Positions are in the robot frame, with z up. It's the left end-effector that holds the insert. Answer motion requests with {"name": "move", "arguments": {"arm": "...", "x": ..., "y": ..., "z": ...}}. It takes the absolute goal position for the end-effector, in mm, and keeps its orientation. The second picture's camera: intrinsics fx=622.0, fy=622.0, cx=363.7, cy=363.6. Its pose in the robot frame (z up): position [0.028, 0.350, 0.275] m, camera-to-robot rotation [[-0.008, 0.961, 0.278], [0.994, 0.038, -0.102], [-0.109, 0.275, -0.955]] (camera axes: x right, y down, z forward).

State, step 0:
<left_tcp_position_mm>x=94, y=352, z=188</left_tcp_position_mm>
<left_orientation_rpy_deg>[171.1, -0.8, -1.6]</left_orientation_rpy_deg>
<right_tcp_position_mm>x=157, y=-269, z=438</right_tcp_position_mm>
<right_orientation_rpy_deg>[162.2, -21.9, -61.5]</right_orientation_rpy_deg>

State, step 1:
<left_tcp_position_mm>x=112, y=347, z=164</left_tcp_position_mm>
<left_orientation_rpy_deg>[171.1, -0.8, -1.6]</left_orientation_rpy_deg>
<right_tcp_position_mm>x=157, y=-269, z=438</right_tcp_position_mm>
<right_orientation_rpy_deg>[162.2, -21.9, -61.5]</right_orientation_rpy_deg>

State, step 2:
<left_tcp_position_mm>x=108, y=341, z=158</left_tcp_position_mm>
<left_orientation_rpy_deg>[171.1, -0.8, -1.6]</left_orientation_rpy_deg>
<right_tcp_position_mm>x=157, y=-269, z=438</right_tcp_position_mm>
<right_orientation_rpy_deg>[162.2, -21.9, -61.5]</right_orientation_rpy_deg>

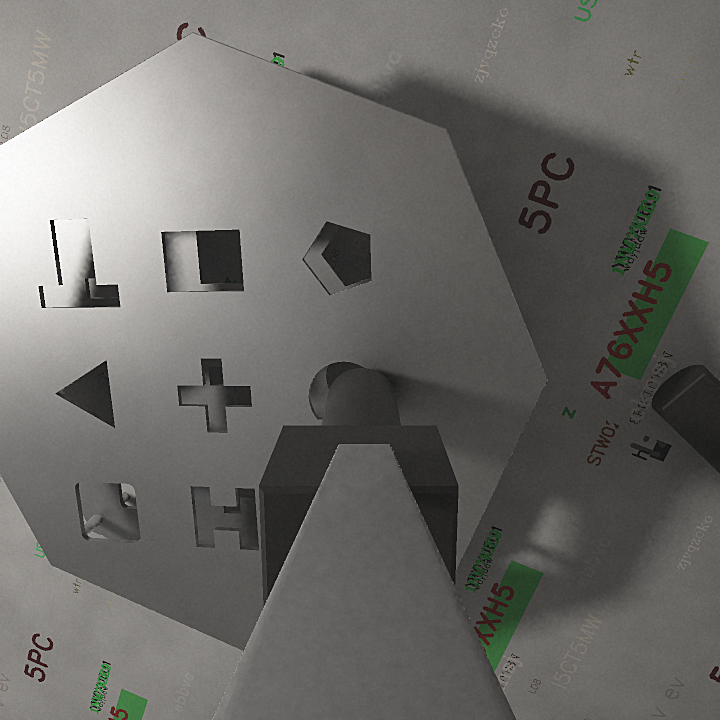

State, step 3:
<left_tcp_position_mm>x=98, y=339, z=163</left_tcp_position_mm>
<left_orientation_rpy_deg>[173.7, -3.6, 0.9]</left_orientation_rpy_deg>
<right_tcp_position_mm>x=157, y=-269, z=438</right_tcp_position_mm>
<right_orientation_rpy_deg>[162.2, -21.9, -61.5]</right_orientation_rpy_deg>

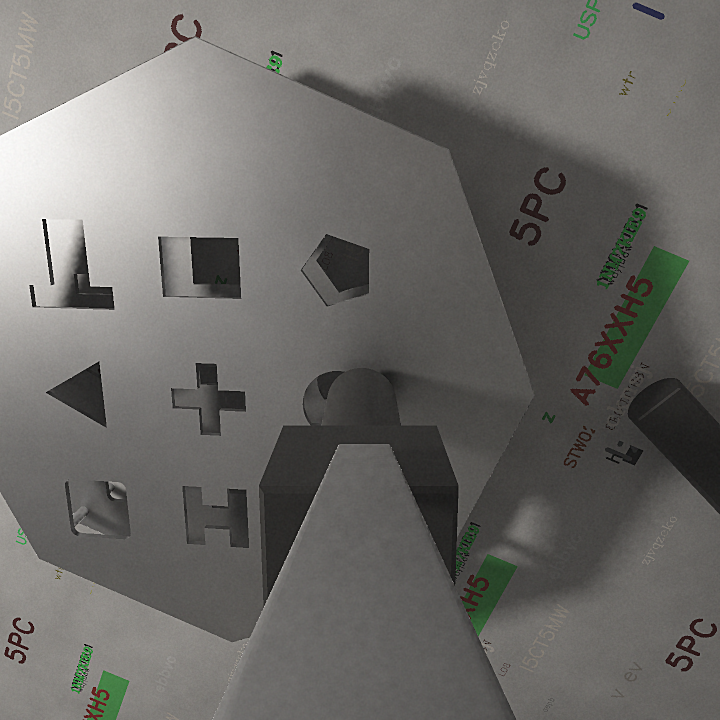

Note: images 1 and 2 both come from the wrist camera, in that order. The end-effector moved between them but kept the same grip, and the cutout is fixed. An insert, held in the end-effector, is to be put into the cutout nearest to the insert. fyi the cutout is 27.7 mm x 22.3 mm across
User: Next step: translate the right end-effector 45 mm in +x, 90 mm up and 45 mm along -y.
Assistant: {"name": "move", "arguments": {"arm": "right", "x": 202, "y": -314, "z": 528}}
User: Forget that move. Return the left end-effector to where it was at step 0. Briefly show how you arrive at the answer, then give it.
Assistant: Now at x=98, y=339, z=163
Move by x=-4, y=13, z=25
x: 98 - 4 = 94
y: 339 + 13 = 352
z: 163 + 25 = 188
Final answer: {"name": "move", "arguments": {"arm": "left", "x": 94, "y": 352, "z": 188}}
